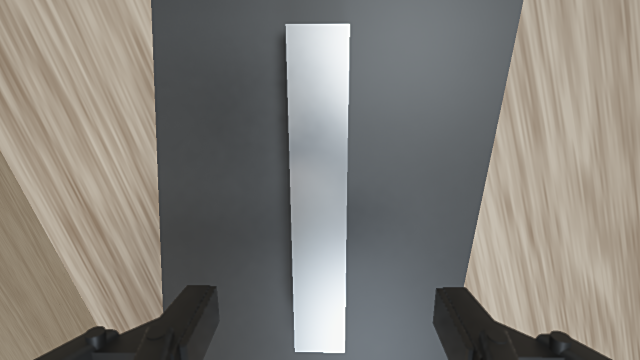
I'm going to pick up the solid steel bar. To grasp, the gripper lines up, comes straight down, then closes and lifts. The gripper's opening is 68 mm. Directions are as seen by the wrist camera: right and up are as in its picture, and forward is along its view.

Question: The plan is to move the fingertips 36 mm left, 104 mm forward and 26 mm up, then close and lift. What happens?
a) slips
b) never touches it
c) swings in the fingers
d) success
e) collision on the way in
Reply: e
